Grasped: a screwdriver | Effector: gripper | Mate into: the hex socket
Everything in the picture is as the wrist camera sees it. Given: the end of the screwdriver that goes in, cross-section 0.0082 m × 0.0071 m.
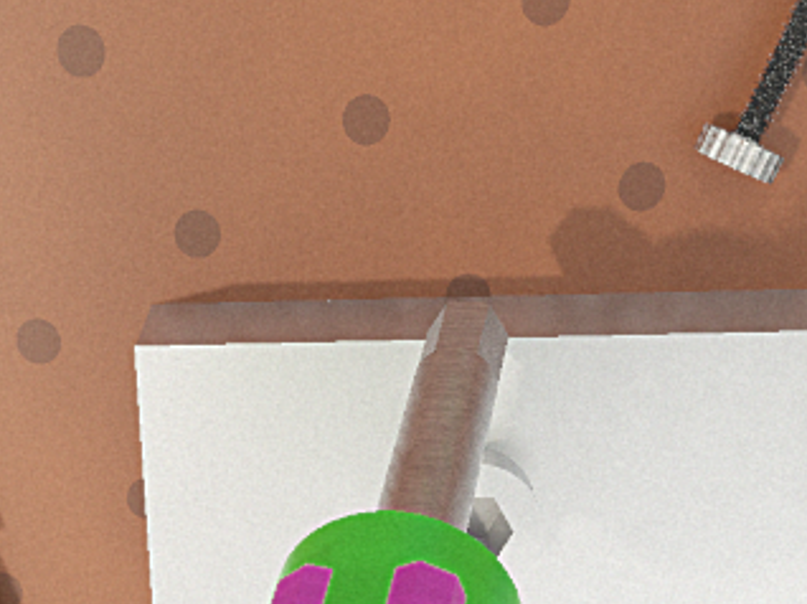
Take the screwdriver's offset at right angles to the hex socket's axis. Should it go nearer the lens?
No
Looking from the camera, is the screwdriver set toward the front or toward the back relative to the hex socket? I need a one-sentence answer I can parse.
It is set toward the front.
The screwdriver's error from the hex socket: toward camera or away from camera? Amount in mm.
Toward camera, 22 mm.
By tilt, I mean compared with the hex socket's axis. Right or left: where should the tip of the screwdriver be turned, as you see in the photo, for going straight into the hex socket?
left
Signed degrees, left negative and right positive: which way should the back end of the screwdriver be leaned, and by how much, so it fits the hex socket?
+16.1°
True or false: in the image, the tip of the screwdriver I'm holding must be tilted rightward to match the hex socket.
False
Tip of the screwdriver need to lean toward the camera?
No
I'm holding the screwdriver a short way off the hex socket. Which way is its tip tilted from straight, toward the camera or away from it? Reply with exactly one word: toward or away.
toward
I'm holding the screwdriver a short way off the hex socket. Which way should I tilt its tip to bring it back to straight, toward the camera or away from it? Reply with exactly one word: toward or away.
away
